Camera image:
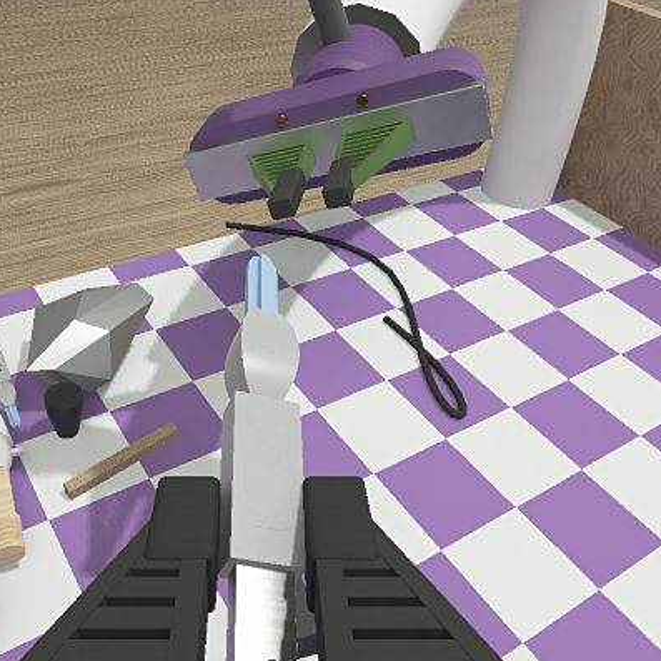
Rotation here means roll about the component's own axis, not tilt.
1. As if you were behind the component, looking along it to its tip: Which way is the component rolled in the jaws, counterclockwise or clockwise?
clockwise
